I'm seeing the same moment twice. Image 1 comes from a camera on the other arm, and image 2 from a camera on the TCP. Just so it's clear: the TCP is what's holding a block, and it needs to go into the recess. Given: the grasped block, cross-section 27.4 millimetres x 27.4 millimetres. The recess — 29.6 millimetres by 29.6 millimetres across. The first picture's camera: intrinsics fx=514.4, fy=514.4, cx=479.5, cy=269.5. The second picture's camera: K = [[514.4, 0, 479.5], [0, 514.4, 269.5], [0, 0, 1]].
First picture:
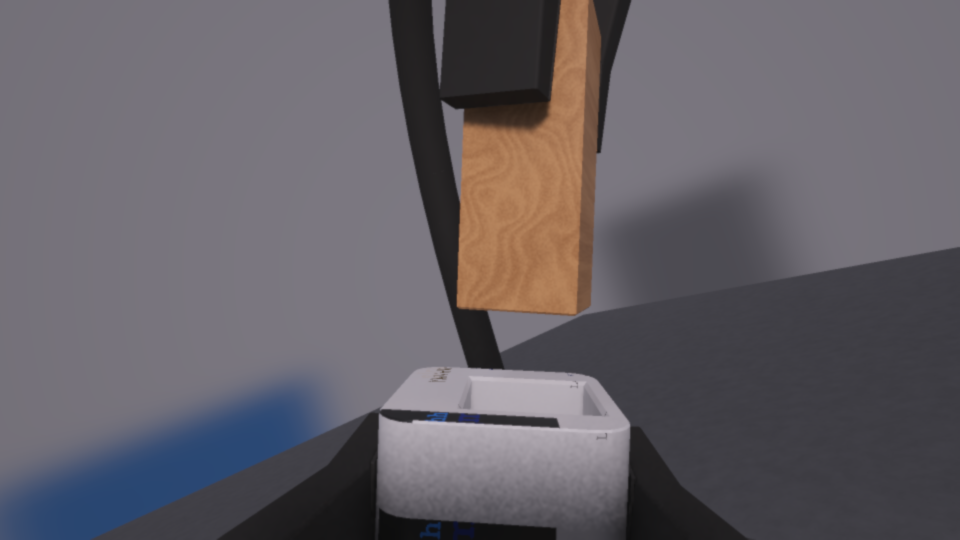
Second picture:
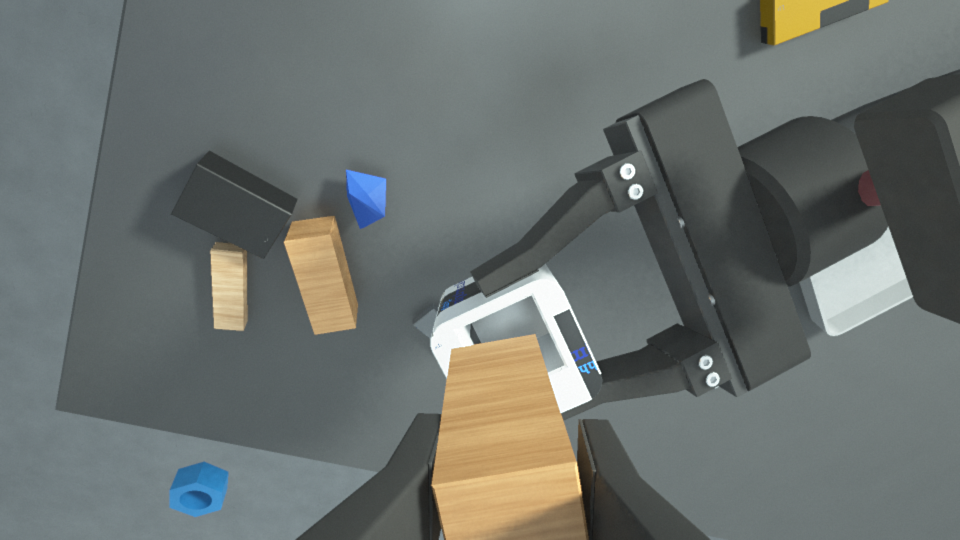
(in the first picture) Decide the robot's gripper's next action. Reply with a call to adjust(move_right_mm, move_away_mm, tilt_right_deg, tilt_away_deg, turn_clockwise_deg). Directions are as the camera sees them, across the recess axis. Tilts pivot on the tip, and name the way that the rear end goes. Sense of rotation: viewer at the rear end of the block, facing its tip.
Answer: adjust(1.1, -5.7, 0, 0, -15)
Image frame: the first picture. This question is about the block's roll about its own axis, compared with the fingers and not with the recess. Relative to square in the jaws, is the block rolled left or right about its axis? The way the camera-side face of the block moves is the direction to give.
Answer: right
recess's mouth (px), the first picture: (529, 393)
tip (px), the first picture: (528, 308)
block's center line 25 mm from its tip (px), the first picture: (532, 207)
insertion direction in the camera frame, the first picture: [-0.04, 1.00, 0.01]
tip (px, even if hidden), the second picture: (500, 379)
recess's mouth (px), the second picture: (511, 348)
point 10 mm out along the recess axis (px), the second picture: (513, 359)
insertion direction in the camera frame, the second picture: [0.00, -0.21, 0.98]
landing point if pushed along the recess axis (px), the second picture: (498, 356)
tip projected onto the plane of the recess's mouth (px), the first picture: (525, 387)
